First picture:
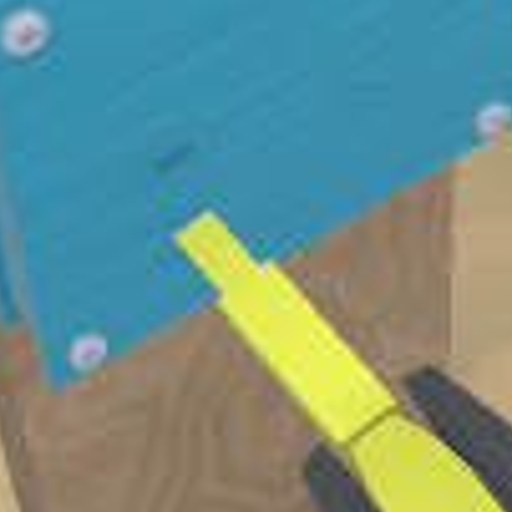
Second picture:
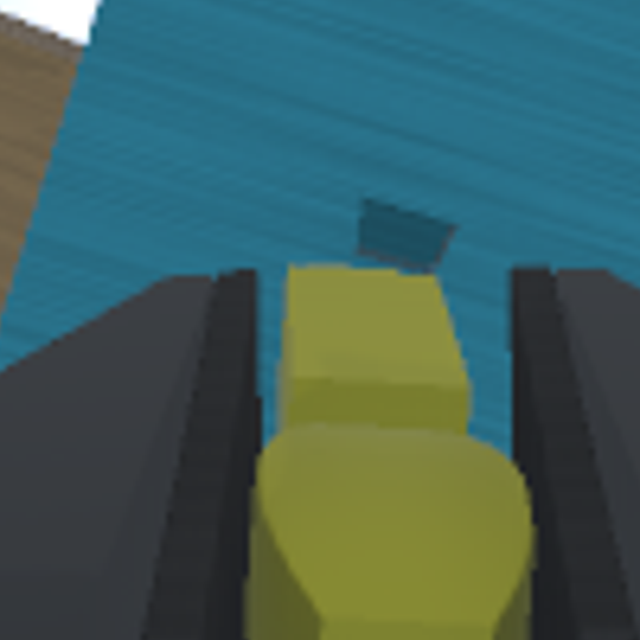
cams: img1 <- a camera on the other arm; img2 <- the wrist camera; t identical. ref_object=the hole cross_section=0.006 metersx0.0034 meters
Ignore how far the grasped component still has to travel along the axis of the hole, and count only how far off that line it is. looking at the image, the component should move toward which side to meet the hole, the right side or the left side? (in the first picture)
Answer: the right side
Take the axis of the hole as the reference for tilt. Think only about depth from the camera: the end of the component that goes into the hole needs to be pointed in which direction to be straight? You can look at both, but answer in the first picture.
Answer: Toward the camera
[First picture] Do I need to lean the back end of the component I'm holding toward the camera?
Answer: No.
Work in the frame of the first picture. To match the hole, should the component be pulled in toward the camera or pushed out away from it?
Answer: Pulled in
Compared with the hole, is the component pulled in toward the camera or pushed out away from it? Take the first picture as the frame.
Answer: Pushed out
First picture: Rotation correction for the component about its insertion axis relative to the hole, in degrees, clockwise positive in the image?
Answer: +13
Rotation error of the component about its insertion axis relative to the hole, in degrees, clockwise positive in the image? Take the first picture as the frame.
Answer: -13
